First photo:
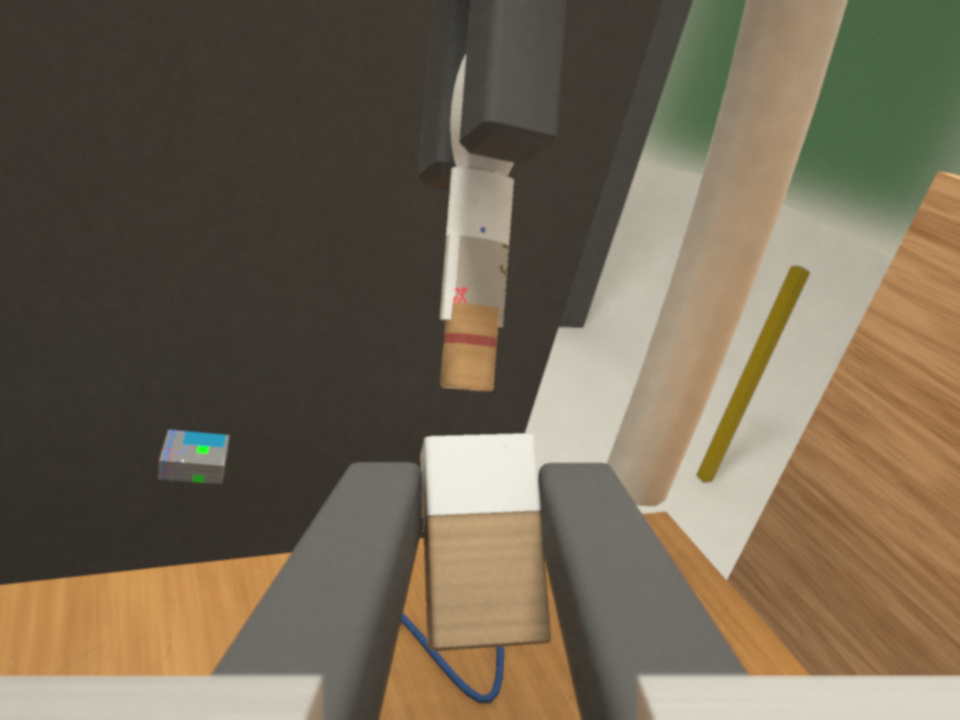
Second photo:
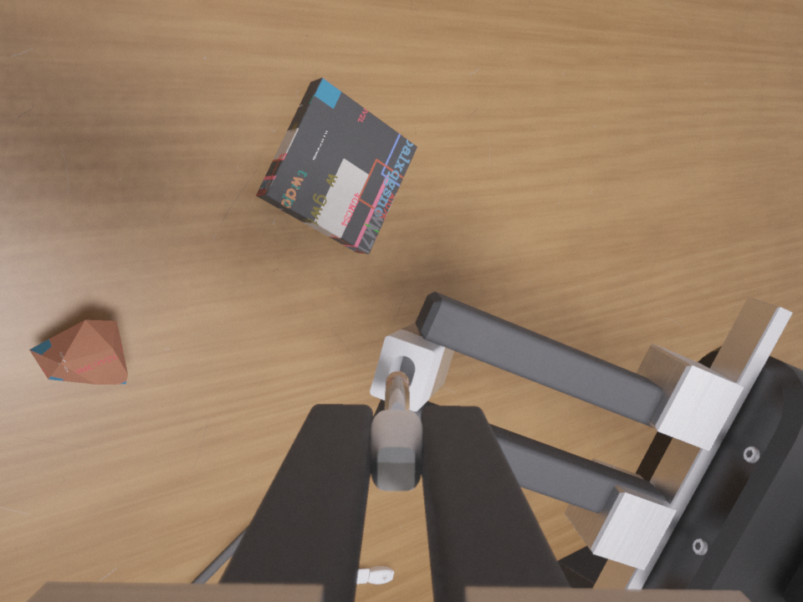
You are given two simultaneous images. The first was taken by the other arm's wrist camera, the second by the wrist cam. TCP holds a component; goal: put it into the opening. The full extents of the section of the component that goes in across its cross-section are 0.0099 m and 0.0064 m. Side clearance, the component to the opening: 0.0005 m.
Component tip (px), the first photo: [466, 388]
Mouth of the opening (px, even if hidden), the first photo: [475, 445]
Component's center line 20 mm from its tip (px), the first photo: [475, 280]
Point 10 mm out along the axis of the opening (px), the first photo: [472, 392]
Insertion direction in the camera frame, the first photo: [0.06, 0.94, -0.33]
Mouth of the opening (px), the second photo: [401, 373]
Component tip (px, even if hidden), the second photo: [397, 388]
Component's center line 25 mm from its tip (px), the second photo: [397, 411]
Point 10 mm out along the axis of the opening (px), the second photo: [391, 381]
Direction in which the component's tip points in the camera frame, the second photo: [0.00, -0.09, 1.00]
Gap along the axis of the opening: 10.1 mm
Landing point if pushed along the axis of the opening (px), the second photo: [407, 380]
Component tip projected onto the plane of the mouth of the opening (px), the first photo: [469, 442]

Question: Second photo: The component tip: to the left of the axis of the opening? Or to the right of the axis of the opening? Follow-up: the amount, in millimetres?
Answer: 1.8 mm right

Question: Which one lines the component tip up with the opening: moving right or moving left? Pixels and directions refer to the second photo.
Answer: Left

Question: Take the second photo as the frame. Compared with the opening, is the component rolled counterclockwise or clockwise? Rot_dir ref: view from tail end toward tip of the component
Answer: Counterclockwise

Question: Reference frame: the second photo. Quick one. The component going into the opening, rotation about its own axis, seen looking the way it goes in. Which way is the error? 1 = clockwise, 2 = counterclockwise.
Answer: 2

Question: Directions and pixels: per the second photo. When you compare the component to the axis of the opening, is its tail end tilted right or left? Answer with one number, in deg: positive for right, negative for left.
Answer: 17

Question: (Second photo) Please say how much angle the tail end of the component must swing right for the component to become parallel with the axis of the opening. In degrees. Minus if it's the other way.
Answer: -17

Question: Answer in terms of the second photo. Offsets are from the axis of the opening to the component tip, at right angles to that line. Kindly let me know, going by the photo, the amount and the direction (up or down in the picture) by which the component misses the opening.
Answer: Down, 1.8 mm

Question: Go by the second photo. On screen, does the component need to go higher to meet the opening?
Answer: Yes

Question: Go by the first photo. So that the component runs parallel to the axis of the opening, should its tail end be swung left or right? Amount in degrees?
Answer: 8° left

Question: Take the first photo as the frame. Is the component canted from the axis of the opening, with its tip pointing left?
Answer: Yes
